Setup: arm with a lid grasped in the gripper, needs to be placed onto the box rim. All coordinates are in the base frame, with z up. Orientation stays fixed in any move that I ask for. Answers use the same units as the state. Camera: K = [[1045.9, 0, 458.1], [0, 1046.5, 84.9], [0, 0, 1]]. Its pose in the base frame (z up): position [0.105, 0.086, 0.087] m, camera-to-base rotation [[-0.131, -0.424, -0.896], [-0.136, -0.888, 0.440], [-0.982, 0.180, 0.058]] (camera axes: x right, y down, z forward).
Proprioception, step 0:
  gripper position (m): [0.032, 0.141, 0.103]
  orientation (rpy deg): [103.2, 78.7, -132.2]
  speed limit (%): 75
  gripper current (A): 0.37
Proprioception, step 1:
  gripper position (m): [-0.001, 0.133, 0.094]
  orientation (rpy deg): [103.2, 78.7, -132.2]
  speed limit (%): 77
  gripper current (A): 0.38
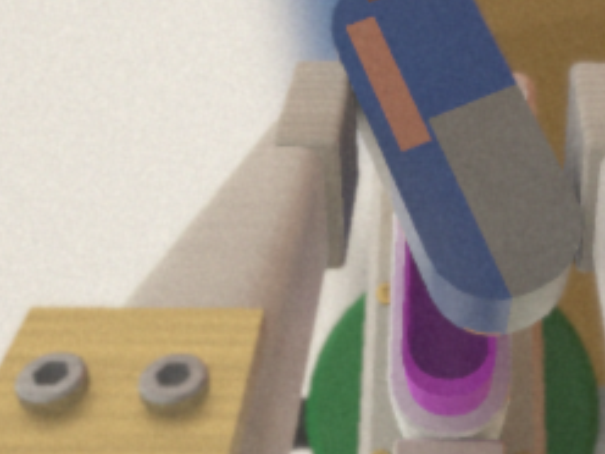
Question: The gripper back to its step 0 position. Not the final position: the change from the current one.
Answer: [0.033, 0.008, 0.009]
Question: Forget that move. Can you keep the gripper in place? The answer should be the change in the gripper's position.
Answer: [0.000, 0.000, 0.000]
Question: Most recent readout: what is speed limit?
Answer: 77%
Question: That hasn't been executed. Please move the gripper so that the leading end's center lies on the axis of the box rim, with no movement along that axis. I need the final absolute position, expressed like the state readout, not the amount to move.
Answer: [-0.001, 0.131, 0.095]
